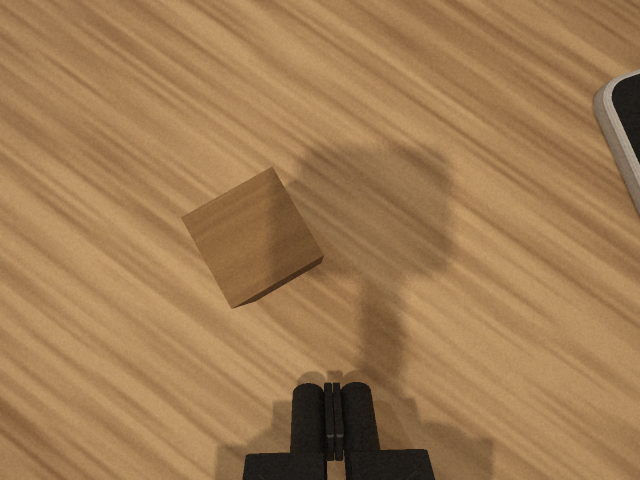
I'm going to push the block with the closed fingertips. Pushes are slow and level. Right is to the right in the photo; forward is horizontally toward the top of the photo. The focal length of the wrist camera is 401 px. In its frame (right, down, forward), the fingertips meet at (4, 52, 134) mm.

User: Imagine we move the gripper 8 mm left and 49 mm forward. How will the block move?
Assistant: It slides, and turns counterclockwise by about 20° (seen from above).
